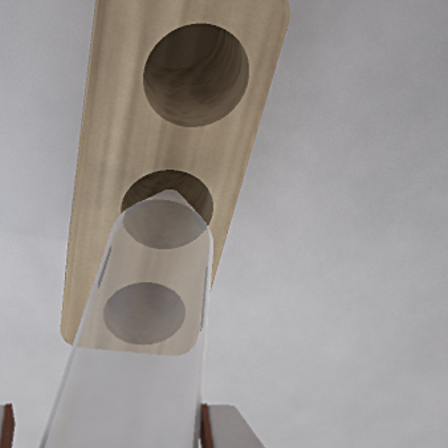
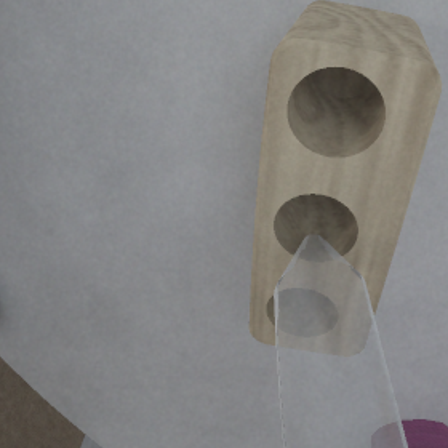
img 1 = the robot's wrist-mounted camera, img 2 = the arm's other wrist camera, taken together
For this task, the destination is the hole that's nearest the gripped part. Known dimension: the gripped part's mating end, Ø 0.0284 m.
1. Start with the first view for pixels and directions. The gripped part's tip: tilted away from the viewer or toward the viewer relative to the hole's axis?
away
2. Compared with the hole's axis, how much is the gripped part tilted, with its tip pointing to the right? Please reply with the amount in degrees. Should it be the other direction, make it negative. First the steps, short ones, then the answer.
Tip at (170, 199)
50 mm back along its center line: (149, 300)
If it were straight, that would be at (188, 304)
The difference has a component of 37.4 px to the left
At about 4.16 px/mm, that's 37.4 / 4.16 = 9.0 mm
Its back end leans asin(9.0 / 50) = 10° that way, so its tip points to the right
Answer: +10
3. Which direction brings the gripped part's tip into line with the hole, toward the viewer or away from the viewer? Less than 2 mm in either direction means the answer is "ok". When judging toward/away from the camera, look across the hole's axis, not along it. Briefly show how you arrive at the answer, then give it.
The first view: tip at (170, 199), hole at (166, 211)
The second view: tip at (313, 242), hole at (315, 229)
Let g be the gap along the axis, d the offset away from the first view's camera, and s the offset to the right in the first view
s ≈ 1.6 mm
In the first view it looks -3.4 mm out along the axis: 0.53 g + 0.85 d - 0.01 s = -3.4
In the second view it looks 4.3 mm out along the axis: 0.61 g - 0.75 d + 0.25 s = 4.3
Solving: g = 0.8 mm, d = -4.5 mm
Answer: away
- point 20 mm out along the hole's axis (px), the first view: (172, 247)
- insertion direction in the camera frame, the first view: [0.00, -0.57, 0.82]
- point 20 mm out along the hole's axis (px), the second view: (309, 269)
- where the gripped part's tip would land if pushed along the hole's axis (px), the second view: (313, 240)
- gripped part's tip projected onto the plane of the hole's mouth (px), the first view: (170, 198)
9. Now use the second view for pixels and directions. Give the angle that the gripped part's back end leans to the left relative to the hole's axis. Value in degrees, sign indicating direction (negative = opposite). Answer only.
-11
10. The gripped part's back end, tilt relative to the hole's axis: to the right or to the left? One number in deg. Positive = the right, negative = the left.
+11
